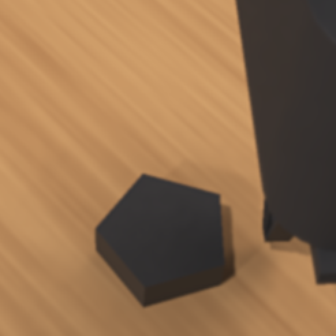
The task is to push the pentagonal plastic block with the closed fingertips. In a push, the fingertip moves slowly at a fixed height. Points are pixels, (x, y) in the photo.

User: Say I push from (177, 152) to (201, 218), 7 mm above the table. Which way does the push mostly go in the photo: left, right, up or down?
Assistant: down

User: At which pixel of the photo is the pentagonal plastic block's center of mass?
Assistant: (164, 239)

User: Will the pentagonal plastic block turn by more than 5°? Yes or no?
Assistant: Yes
